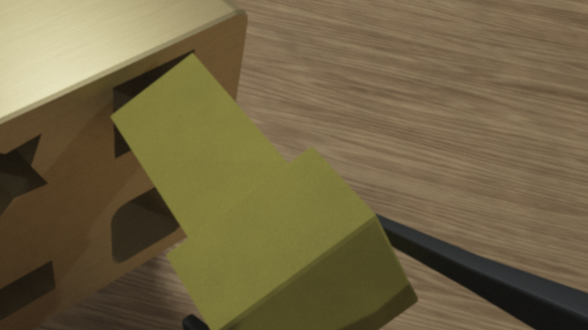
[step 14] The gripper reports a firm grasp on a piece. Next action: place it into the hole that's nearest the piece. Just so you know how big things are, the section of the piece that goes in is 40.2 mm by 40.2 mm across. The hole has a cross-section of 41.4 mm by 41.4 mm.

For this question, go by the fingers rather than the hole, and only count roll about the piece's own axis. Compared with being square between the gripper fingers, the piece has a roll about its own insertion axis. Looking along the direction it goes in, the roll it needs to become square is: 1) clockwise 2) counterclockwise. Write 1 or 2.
1
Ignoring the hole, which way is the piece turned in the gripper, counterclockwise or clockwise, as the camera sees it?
It's turned counterclockwise in the gripper.
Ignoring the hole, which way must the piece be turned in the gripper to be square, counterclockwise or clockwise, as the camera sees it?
It must be turned clockwise in the gripper.
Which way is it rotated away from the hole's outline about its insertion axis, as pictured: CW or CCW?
CCW
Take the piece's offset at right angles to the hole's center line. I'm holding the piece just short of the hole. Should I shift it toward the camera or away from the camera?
I should shift it away from the camera.
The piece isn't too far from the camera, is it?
No, it isn't.
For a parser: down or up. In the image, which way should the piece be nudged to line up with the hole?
down
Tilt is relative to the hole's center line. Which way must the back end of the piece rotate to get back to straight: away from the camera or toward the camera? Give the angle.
Away from the camera, 15°
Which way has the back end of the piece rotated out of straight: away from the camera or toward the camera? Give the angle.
Toward the camera, 15°
